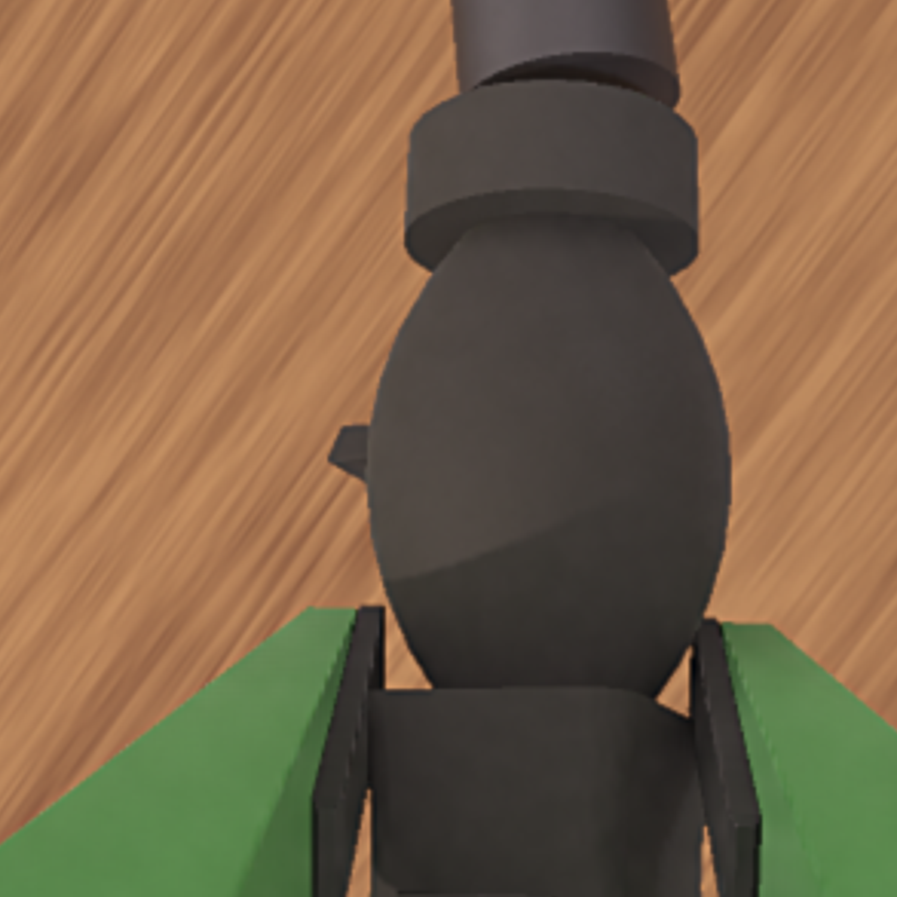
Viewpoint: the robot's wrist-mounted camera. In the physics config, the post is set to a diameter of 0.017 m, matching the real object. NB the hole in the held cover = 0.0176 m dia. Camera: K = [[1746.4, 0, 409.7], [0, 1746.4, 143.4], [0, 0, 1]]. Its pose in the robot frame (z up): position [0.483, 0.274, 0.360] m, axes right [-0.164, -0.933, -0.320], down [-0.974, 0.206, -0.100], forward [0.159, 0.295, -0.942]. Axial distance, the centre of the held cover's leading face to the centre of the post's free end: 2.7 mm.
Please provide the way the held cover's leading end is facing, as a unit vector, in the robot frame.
[0.94, -0.11, -0.32]
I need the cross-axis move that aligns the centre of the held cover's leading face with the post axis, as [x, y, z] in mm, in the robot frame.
[0.1, -1.8, 0.3]
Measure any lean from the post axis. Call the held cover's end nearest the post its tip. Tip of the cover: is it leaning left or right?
Right.
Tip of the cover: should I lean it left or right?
Left.
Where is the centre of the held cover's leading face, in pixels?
x=552, y=143
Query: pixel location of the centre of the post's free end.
x=570, y=105
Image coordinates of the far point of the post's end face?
x=574, y=151
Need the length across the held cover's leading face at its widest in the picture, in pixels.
288 px
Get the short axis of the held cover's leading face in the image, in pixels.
121 px
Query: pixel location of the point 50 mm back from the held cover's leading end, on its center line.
x=542, y=845
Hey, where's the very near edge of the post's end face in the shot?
x=565, y=53
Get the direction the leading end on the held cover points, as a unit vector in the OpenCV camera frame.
[0.05, -0.91, 0.42]
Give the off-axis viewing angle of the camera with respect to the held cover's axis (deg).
65 deg
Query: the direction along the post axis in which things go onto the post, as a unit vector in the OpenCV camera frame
[-0.06, -0.90, 0.43]
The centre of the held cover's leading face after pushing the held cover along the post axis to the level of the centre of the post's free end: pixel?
x=548, y=112
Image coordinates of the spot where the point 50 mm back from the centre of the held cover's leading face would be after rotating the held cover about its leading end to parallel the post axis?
x=627, y=844
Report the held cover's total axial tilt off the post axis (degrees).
6 deg
